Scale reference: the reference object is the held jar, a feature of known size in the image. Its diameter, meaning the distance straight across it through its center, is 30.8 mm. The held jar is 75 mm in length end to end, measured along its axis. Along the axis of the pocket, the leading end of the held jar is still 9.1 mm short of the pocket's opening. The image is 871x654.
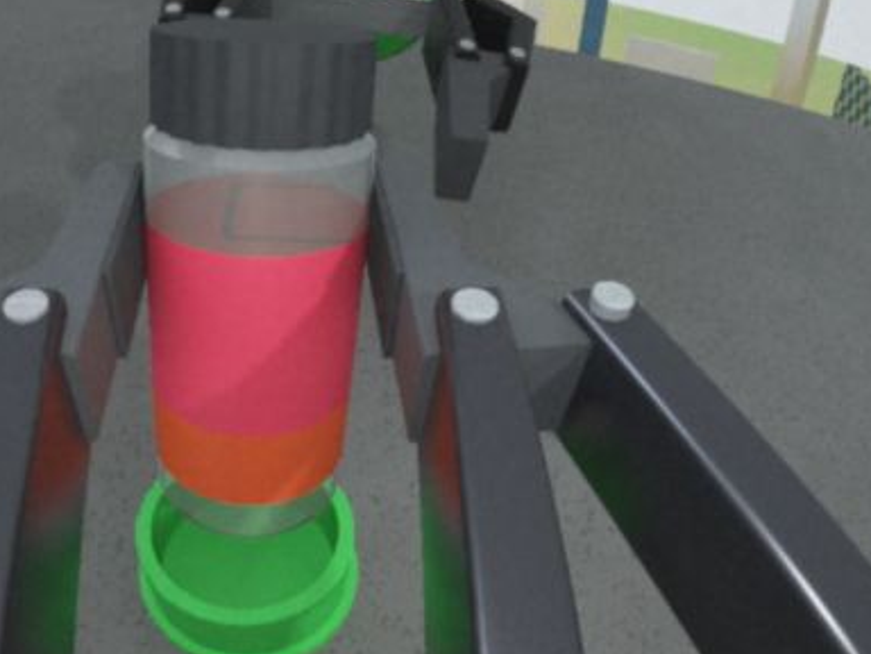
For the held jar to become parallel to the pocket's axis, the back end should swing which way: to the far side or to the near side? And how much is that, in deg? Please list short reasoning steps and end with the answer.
If it were straight, the held jar would be seen about 34° from end-on
It's seen about 46° from end-on
Its back end leans 46 - 34 = 12° to the far side, so its leading end points to the near side
Answer: near side, 12°
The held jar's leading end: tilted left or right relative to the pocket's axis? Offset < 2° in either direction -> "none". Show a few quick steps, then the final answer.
Leading end at (248, 479)
50 mm back along its center line: (257, 213)
If it were straight, that would be at (235, 251)
The difference has a component of 25.9 px right
At about 7.63 px/mm, that's 25.9 / 7.63 = 3.4 mm
Its back end leans asin(3.4 / 50) = 4° that way, so its leading end points left
Answer: left
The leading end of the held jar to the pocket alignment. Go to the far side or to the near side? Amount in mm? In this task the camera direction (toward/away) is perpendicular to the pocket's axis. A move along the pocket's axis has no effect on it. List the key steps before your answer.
Leading end at (248, 479), pocket at (244, 526)
Gap along the axis ≈ 9.1 mm
Pushed straight in, it lands at (250, 505)
Its miss has a component of 20.0 px to the far side
Scale that way ≈ 4.55 px/mm
Offset = 20.0 / 4.55 = 4.4 mm
Answer: near side, 4.4 mm
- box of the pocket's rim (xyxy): [150, 453, 338, 608]
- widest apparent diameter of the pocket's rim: 188 px
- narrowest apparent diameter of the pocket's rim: 156 px
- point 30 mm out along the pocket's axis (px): (235, 426)
